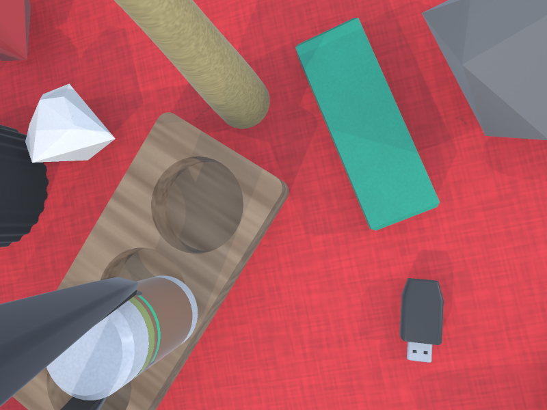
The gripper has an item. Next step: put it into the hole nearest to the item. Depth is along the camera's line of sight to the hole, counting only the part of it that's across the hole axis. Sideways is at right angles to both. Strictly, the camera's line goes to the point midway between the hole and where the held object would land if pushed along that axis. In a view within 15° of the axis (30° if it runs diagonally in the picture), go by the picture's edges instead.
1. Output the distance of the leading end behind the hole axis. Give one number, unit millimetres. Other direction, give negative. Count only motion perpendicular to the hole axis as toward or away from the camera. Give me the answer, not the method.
-8
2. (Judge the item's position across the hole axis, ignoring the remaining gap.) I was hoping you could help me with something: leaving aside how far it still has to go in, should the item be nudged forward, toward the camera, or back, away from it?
back
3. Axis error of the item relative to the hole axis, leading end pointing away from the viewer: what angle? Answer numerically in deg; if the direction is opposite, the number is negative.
0.0
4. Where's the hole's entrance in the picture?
(141, 295)
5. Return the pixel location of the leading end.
(165, 310)
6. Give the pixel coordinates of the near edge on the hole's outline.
(183, 278)
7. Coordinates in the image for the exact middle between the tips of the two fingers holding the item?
(113, 336)
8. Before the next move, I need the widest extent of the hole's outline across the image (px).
96 px
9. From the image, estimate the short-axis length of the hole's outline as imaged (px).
88 px
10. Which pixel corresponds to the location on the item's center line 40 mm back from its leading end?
(98, 343)
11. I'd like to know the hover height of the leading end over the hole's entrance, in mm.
1 mm
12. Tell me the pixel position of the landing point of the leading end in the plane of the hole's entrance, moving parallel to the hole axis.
(167, 309)
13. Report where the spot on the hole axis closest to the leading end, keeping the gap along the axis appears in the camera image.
(139, 296)
